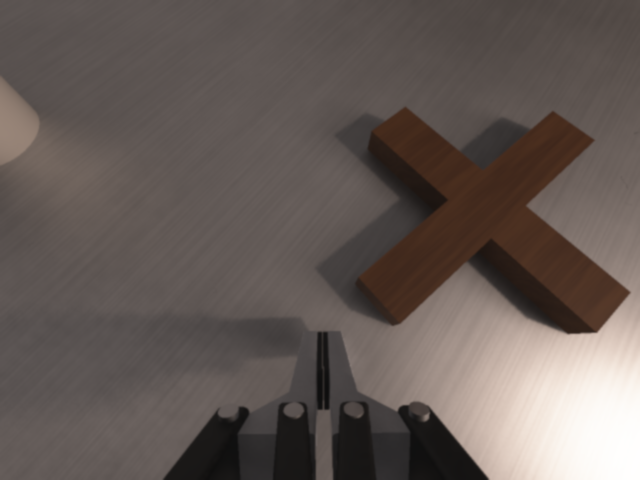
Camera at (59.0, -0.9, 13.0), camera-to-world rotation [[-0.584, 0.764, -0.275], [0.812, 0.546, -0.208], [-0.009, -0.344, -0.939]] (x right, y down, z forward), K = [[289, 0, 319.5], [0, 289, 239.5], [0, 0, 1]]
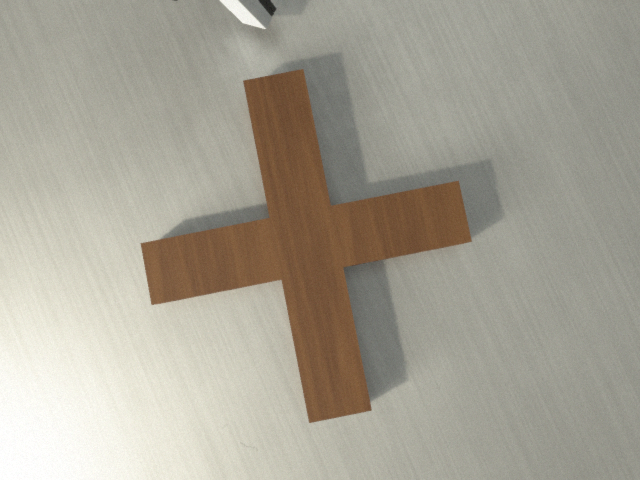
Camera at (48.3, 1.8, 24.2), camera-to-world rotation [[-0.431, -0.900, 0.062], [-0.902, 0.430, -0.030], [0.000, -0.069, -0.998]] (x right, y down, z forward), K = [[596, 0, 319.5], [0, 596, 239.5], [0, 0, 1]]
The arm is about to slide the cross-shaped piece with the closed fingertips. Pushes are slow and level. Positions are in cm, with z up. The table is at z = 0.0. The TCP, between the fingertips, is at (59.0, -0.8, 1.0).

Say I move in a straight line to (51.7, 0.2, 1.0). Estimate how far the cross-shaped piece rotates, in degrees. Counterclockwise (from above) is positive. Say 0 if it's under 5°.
-8

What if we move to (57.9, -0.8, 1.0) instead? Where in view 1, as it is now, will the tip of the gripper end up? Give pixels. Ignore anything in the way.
(339, 322)

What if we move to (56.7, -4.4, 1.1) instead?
(286, 249)
